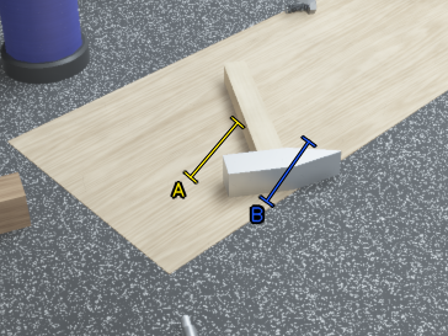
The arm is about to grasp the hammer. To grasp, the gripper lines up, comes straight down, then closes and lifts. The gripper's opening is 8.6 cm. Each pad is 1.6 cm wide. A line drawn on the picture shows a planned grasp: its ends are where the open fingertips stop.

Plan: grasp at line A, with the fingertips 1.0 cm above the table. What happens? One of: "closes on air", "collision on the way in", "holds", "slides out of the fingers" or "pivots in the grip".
collision on the way in
